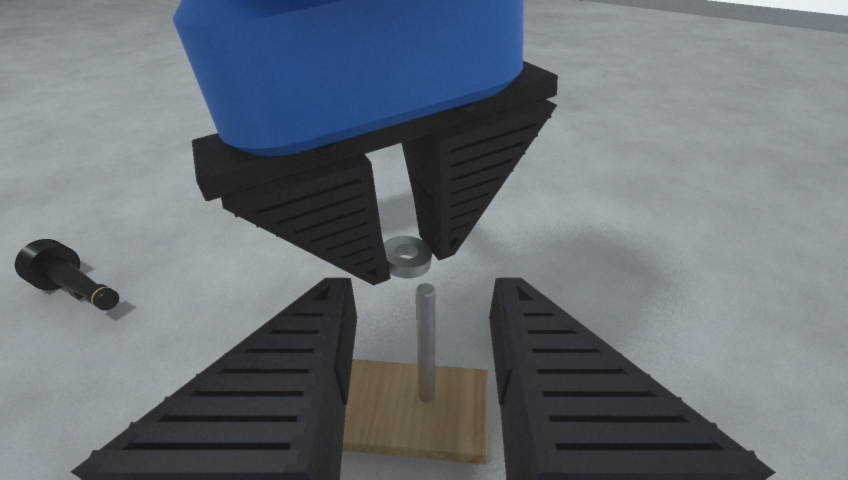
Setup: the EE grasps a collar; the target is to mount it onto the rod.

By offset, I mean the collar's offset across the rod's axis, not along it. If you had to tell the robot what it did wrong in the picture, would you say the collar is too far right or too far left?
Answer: I'd say it's too far left.
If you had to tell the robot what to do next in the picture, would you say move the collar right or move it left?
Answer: I'd say move it right.
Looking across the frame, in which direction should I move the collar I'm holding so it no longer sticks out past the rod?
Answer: To the right.
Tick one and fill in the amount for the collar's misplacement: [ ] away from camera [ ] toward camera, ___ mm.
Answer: Away from camera, 2.7 mm
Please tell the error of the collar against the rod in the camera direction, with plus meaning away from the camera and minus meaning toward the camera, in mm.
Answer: +2.7 mm
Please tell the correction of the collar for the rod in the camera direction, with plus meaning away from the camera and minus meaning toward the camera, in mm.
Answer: -2.7 mm
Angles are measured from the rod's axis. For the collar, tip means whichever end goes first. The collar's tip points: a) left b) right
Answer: a
